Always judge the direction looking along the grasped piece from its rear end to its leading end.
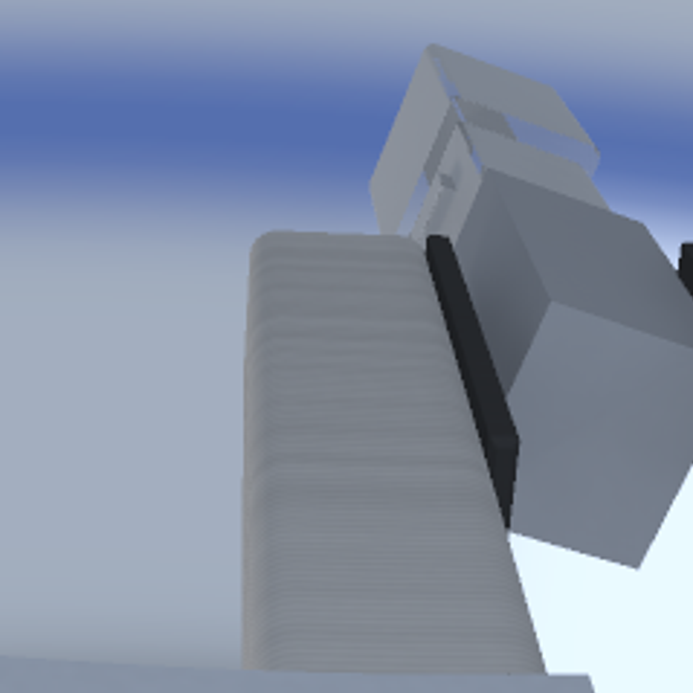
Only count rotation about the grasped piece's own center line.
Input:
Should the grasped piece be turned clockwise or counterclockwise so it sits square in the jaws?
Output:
counterclockwise
